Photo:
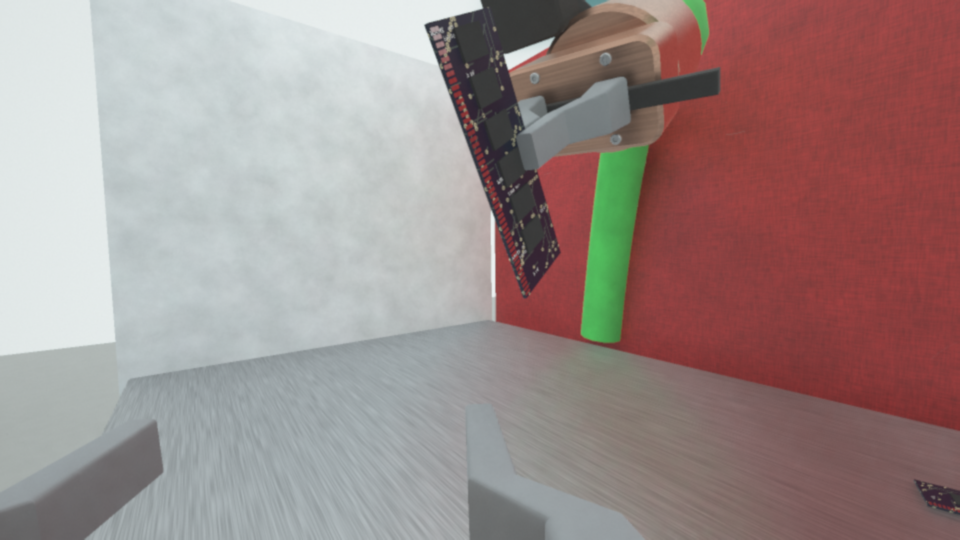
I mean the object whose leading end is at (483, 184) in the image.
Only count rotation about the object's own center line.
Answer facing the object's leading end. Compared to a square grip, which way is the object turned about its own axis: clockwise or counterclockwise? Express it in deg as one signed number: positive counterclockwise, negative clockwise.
3
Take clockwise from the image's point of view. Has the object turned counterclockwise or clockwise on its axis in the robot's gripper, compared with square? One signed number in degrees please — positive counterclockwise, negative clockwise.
3
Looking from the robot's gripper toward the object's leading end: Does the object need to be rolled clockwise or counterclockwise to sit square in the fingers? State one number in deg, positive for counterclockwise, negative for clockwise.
3
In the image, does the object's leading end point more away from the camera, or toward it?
Toward
